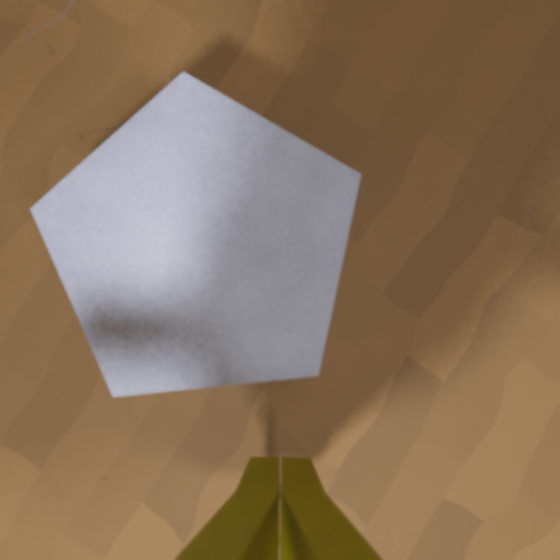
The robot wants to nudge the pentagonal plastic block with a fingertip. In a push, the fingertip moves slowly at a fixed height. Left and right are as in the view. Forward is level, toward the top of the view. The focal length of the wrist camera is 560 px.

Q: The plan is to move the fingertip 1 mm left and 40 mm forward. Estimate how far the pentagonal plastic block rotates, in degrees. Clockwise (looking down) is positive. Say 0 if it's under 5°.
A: -11

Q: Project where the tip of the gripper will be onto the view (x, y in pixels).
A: (274, 320)

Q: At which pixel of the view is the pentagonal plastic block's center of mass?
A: (211, 250)
